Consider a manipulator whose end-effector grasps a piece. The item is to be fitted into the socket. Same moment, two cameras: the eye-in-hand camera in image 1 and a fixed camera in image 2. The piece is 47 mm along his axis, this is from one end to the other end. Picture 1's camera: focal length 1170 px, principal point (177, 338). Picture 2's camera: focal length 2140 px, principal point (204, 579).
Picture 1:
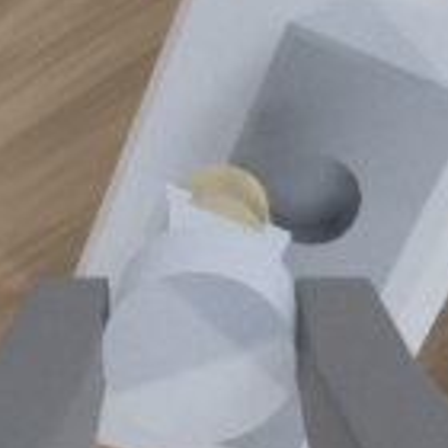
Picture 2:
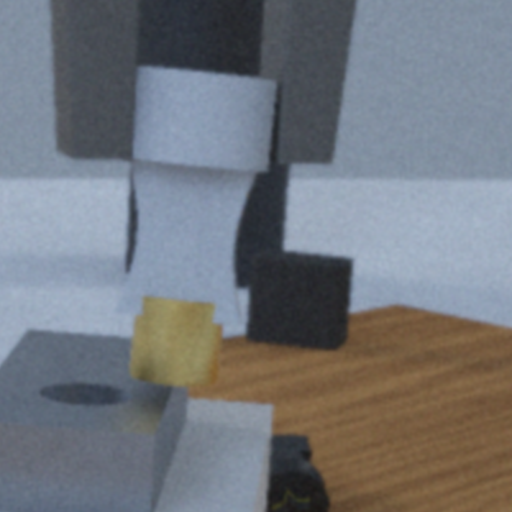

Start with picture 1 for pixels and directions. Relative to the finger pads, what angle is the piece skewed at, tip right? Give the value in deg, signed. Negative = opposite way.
4
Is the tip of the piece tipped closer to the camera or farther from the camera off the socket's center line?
Closer
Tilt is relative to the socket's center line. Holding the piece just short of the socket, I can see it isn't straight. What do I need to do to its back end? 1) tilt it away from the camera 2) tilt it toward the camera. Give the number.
2
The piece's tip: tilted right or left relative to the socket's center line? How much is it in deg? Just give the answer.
Right, 5 degrees
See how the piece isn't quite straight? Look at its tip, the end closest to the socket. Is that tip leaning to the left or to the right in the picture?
Right
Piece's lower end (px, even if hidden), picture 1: (220, 207)
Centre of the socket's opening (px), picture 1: (314, 201)
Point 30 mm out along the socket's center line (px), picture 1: (334, 269)
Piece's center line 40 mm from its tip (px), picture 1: (201, 332)
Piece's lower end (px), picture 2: (172, 380)
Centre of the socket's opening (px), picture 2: (85, 394)
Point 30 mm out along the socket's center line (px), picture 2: (94, 198)
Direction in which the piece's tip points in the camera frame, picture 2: [-0.10, 0.97, 0.22]
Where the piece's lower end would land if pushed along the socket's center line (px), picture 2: (172, 392)
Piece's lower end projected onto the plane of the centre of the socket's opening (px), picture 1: (220, 203)
